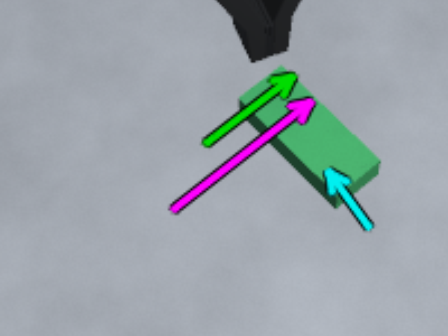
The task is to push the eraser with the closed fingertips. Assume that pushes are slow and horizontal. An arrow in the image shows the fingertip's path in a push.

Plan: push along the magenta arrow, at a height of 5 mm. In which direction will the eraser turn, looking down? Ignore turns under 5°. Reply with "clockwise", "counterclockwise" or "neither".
clockwise
